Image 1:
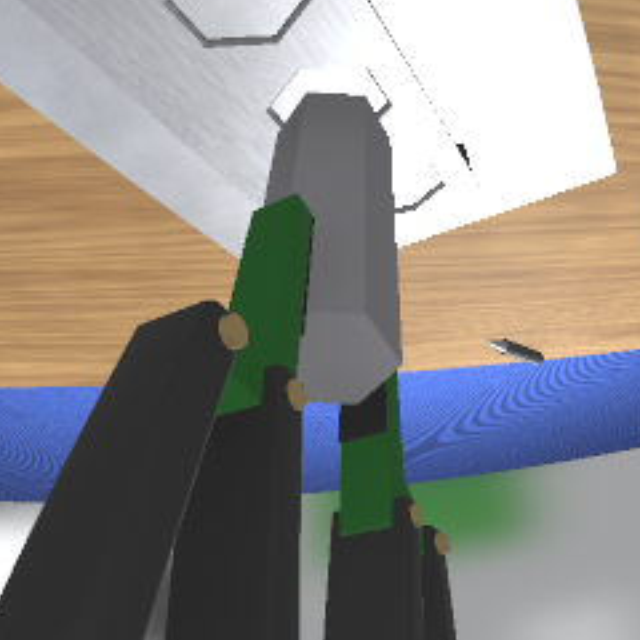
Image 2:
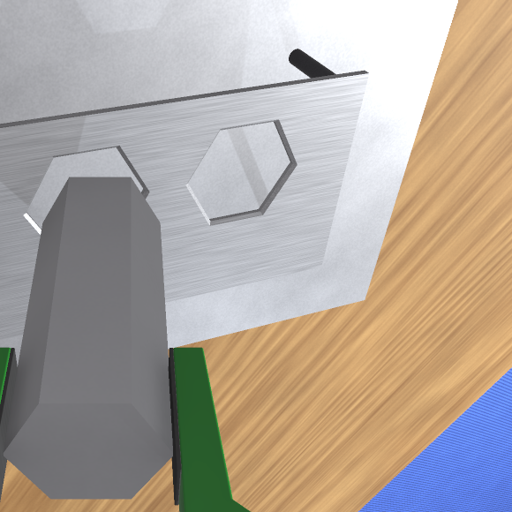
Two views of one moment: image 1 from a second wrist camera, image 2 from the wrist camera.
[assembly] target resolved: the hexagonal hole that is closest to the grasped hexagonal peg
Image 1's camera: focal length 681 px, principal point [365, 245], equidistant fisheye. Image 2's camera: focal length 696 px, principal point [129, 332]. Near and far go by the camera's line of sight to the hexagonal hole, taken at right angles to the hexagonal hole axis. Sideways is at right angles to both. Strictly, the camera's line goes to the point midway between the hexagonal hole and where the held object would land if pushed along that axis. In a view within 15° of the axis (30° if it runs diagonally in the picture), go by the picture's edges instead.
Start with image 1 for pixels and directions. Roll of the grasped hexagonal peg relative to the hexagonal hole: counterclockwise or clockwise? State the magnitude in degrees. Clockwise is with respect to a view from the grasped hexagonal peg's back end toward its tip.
counterclockwise, 1°
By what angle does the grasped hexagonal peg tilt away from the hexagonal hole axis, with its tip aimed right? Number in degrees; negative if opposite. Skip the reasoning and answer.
6
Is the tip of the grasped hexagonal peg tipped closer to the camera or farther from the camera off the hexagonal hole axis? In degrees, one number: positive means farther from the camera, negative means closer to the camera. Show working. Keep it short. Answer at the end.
If it were straight, the grasped hexagonal peg would be seen about 51° from end-on
It's seen about 32° from end-on
Its back end leans 51 - 32 = 19° closer to the camera, so its tip points farther from the camera
So: 19
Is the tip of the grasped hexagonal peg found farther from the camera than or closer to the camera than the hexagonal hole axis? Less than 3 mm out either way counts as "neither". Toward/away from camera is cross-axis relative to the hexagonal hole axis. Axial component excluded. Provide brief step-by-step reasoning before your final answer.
Image 1: tip at [334, 136], hexagonal hole at [329, 108]
Image 2: tip at [101, 222], hexagonal hole at [88, 203]
Let g be the gap along the axis, d the offset away from image 1's camera, and s the offset to the right in image 1
s ≈ 0.1 mm
In image 1 it looks 8.1 mm out along the axis: 0.75 g + 0.66 d = 8.1
In image 2 it looks 0.4 mm across the axis (right is positive): 0.69 d + 0.73 s = 0.4
Solving: g = 10.4 mm, d = 0.5 mm
So: neither
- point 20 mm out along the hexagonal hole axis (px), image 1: [337, 163]
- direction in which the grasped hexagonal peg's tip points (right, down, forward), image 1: [0.00, -0.66, 0.75]
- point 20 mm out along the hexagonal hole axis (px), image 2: [111, 242]
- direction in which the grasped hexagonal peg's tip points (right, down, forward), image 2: [0.00, -0.66, 0.75]
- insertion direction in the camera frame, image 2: [-0.35, -0.64, 0.69]
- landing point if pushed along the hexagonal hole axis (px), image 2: [89, 203]
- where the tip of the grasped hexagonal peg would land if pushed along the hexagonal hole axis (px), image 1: [330, 109]
